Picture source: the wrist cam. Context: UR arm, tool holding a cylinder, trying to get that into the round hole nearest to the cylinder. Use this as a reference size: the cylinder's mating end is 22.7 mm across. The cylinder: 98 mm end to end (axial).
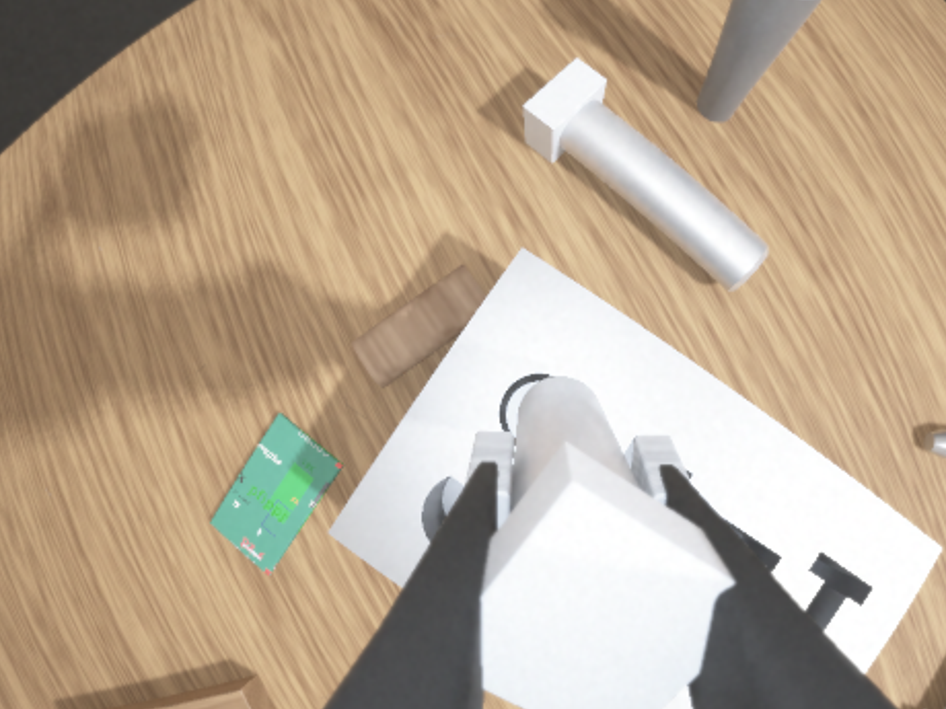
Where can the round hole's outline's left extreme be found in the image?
(499, 413)
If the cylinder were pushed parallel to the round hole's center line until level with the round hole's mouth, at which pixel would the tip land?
(558, 415)
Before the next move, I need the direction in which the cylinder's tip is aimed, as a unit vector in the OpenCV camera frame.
[0.01, -0.19, 0.98]
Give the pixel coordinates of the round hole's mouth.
(539, 413)
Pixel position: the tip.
(559, 415)
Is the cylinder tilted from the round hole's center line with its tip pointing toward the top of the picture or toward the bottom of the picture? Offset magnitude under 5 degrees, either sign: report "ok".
up
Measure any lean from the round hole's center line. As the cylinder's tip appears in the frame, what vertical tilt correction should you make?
Tip tilted down
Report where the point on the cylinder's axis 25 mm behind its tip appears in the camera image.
(564, 444)
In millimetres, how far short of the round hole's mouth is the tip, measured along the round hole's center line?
Hard to tell when looking along the axis: probably 0 to 17 mm. A side view would help.
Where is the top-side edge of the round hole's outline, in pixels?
(539, 373)
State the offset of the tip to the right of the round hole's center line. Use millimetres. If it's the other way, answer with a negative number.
5.4
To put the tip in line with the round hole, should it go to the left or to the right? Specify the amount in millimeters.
5.4 mm left
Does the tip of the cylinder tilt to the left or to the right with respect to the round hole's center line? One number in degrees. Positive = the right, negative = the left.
-1
